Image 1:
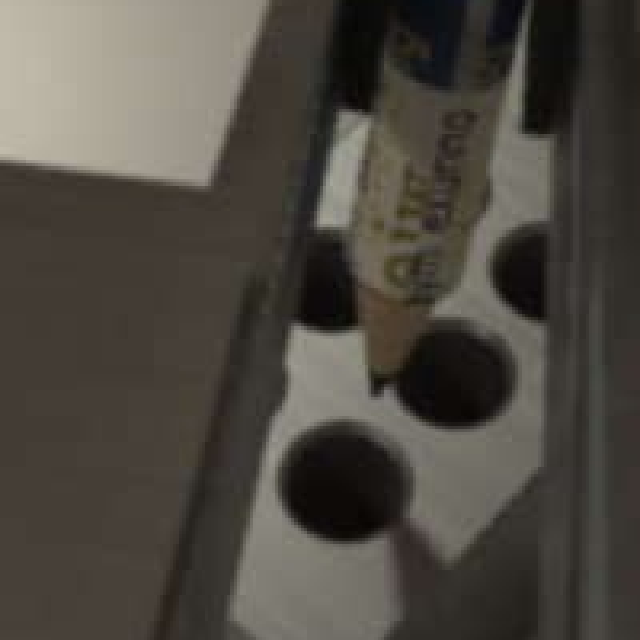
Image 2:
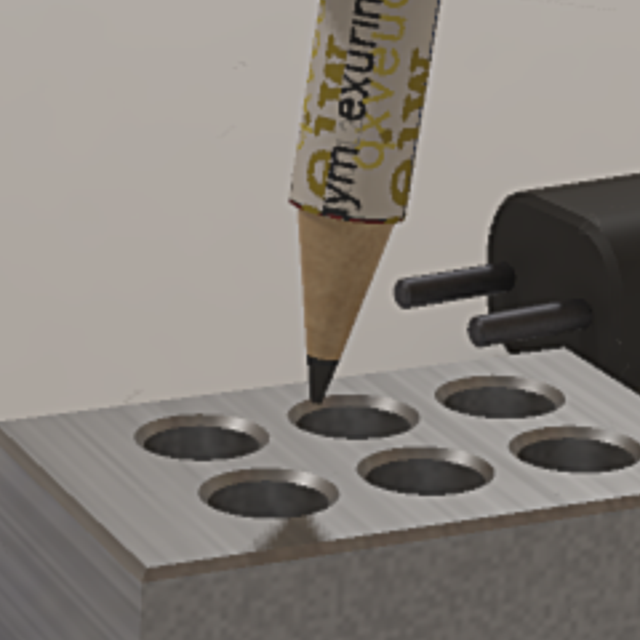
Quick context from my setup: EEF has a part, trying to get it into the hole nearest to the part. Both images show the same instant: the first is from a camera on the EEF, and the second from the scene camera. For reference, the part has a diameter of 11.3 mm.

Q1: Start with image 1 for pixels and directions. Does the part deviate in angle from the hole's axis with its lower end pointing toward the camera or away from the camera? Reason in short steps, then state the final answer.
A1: If it were straight, the part would be seen about 32° from end-on
It's seen about 41° from end-on
Its rear end leans 41 - 32 = 9° away from the camera, so its lower end points toward the camera
Answer: Toward
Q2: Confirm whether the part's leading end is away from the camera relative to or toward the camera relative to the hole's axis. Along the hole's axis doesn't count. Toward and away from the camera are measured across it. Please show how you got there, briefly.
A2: Image 1: lower end at (376, 393), hole at (345, 480)
Image 2: lower end at (316, 402), hole at (268, 493)
Let g be the gap along the axis, d the offset away from image 1's camera, and s the offset to the right in image 1
s ≈ 2.2 mm
In image 1 it looks 8.4 mm out along the axis: 0.5 g + 0.87 d - 0.01 s = 8.4
In image 2 it looks 8.8 mm out along the axis: 0.93 g + 0.31 d - 0.18 s = 8.8
Solving: g = 8.2 mm, d = 4.9 mm
Answer: Away
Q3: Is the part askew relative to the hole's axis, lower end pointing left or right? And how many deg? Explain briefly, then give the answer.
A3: Lower end at (376, 393)
30 mm back along its center line: (422, 175)
If it were straight, that would be at (395, 208)
The difference has a component of 24.4 px right
At about 11.2 px/mm, that's 24.4 / 11.2 = 2.2 mm
Its rear end leans asin(2.2 / 30) = 4° that way, so its lower end points left
Answer: Left, 4°
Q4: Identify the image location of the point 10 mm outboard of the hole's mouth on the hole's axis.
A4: (350, 426)
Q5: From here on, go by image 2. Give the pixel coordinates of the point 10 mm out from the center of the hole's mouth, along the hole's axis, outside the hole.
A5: (270, 395)
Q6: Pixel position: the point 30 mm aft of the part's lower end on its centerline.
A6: (364, 100)
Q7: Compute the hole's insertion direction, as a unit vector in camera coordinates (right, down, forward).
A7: [-0.02, 0.95, 0.31]
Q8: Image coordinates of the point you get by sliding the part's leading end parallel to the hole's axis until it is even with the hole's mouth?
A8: (314, 481)
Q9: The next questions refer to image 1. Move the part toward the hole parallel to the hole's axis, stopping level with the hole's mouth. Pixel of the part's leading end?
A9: (371, 437)
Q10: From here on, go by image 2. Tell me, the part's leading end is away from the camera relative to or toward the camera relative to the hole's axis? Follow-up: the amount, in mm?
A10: Away, 3.3 mm
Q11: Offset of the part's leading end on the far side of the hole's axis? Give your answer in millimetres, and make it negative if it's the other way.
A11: 3.3
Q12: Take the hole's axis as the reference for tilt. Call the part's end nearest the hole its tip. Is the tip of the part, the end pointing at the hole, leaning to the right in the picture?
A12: No
